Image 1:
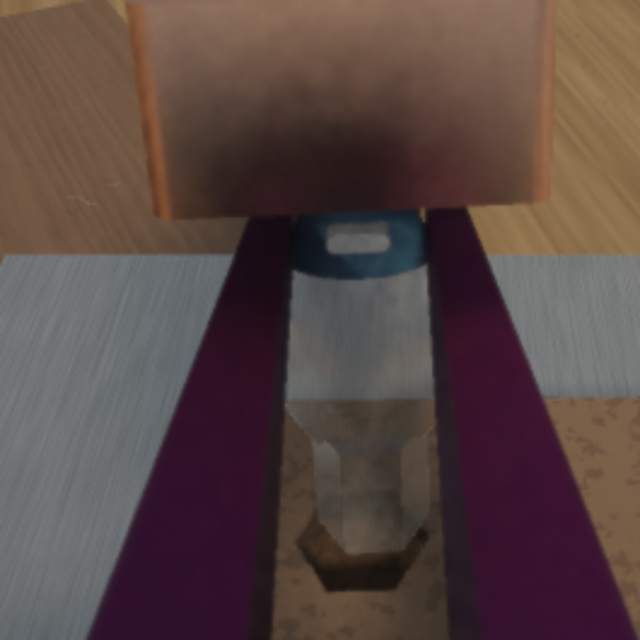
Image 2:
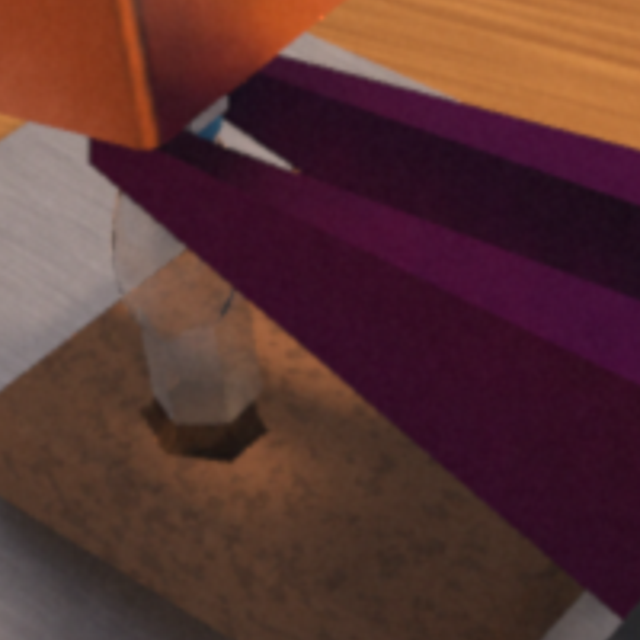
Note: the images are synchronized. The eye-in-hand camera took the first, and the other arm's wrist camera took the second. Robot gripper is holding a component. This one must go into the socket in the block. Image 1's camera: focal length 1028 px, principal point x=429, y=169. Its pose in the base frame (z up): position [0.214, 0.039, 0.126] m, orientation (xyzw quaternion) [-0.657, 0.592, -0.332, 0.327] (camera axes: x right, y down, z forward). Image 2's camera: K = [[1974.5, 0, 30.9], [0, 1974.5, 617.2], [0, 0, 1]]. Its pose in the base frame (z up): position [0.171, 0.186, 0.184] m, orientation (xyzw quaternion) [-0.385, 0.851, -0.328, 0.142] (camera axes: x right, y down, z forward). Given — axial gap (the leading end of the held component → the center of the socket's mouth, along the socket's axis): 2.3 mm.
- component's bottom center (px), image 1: x=374, y=519
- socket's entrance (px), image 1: x=361, y=537
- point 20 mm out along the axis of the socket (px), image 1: x=363, y=426
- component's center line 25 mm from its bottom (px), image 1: x=365, y=341
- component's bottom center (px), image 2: x=208, y=395
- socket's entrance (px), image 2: x=205, y=419
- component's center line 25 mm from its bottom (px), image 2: x=178, y=222
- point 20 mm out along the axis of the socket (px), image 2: x=218, y=292
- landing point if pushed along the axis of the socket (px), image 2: x=206, y=409
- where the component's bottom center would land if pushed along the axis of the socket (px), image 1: x=374, y=531
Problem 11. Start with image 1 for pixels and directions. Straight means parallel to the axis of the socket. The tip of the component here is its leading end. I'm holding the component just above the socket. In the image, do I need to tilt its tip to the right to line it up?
No
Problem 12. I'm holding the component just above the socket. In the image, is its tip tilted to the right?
Yes
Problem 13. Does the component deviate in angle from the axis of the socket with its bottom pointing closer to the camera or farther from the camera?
closer
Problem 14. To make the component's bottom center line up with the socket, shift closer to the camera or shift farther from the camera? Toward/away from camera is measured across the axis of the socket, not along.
closer
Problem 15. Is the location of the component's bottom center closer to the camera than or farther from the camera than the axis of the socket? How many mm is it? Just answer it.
1 mm farther
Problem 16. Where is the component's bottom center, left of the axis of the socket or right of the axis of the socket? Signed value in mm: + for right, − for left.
2
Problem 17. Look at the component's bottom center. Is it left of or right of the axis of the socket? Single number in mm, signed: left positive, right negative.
-2
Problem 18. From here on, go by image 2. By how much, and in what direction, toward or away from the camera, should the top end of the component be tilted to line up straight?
4° toward the camera
